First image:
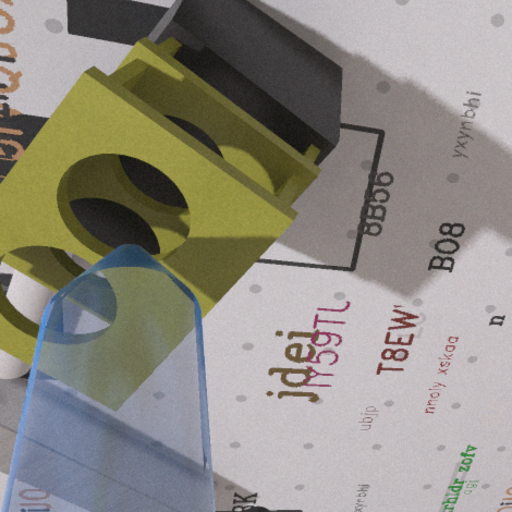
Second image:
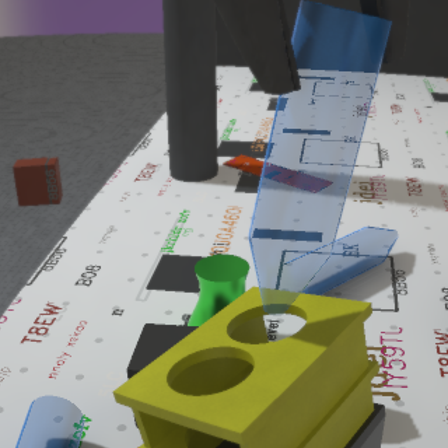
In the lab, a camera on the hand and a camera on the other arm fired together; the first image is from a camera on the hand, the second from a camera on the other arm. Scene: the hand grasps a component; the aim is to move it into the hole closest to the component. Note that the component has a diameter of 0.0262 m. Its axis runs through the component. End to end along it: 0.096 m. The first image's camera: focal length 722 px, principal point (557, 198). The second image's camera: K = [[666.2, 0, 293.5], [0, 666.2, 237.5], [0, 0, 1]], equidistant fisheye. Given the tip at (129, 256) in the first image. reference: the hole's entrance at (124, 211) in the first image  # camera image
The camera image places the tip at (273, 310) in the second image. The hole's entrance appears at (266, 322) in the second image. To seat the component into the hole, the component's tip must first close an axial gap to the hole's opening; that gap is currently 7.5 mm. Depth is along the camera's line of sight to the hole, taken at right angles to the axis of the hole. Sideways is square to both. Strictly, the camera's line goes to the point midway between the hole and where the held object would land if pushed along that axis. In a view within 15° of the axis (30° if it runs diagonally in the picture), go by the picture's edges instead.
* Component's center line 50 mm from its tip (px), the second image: (309, 162)
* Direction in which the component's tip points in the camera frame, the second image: [-0.22, 0.91, 0.36]
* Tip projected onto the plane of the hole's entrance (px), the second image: (277, 330)
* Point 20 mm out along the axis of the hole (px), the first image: (76, 259)
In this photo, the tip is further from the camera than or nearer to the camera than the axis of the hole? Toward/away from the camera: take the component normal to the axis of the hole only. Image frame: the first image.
Further
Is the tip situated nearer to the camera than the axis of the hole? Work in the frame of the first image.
No
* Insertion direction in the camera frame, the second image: [0.16, 0.92, 0.36]
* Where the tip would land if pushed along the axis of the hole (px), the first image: (144, 239)
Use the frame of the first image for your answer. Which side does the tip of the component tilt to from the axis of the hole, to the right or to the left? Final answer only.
Left
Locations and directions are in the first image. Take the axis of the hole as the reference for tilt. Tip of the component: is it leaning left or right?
Left.
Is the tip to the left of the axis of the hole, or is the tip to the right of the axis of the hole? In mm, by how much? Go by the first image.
Right, 7.0 mm
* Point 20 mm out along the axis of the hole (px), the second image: (255, 268)
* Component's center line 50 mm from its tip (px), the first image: (118, 425)
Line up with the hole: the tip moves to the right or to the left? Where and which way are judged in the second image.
Left
